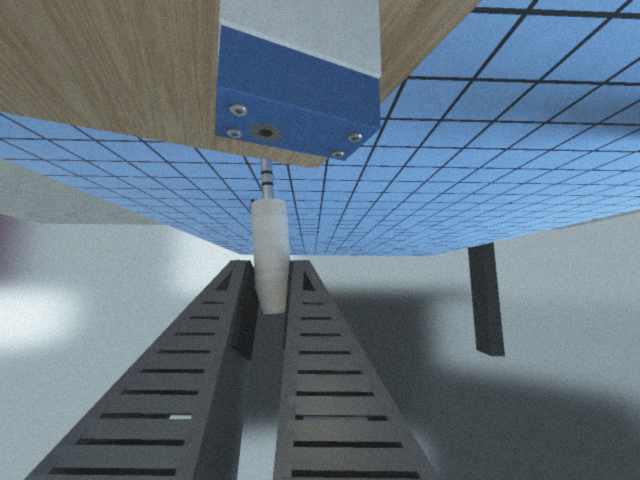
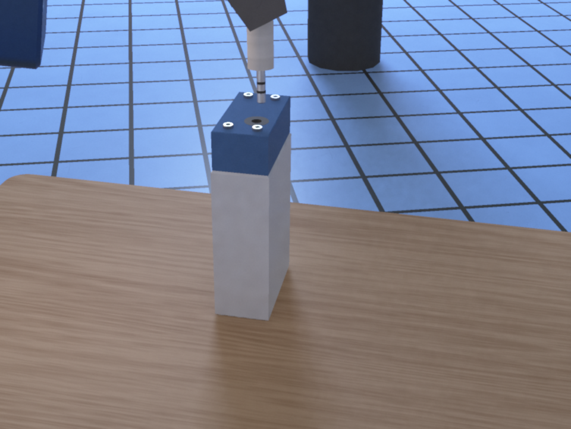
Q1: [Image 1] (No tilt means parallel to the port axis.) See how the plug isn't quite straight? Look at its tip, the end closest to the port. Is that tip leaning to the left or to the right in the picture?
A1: Left

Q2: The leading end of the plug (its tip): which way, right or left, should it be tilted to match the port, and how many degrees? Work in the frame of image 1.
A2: Right, 5°

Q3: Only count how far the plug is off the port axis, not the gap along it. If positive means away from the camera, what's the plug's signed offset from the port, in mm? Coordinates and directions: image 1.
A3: +1.9 mm

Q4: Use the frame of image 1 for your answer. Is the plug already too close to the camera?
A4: No

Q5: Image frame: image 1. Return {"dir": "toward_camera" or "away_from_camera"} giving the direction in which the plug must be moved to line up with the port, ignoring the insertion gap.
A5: {"dir": "toward_camera"}
